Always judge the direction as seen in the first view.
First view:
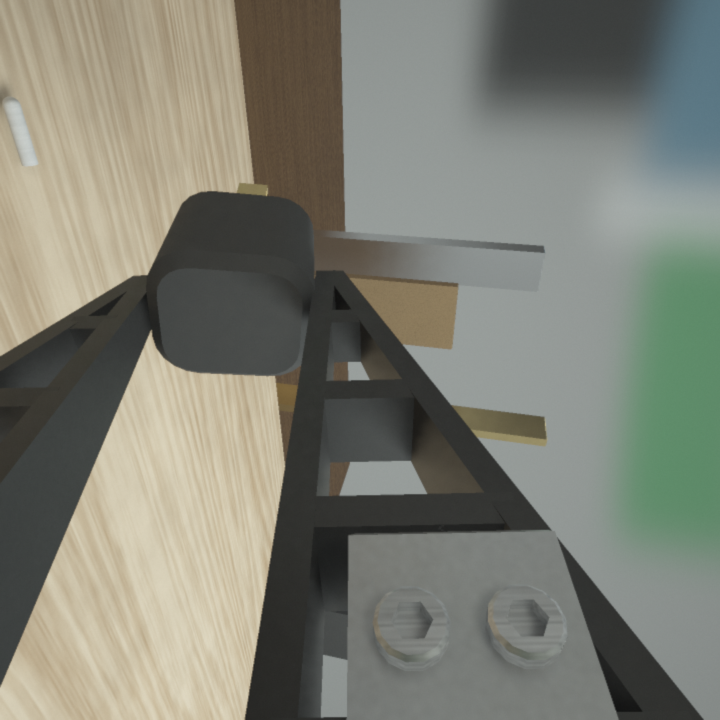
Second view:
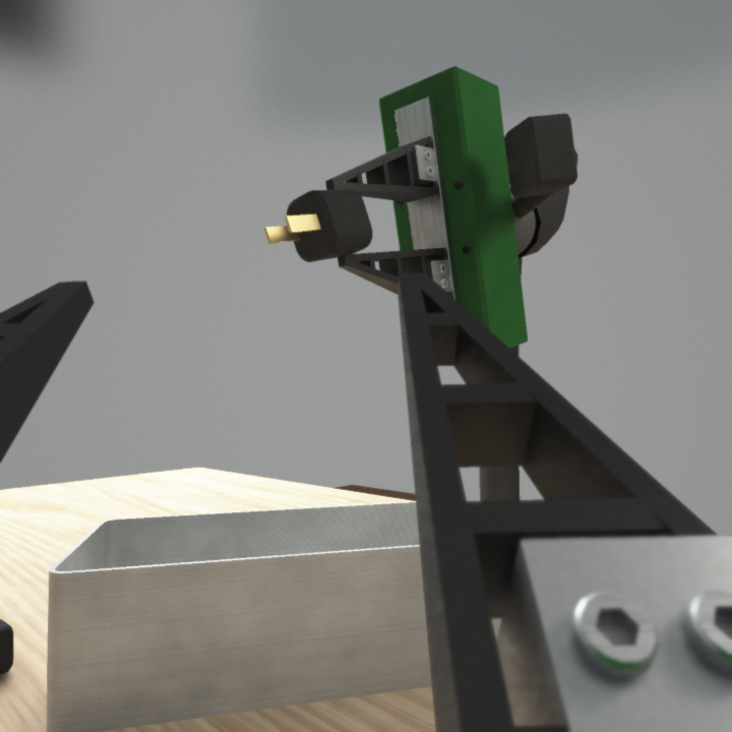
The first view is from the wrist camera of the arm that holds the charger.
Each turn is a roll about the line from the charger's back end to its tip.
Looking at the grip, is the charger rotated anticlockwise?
No
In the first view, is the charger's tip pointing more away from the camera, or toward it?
Away
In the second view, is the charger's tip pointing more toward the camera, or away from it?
Toward
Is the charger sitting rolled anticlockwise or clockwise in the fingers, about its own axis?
Clockwise
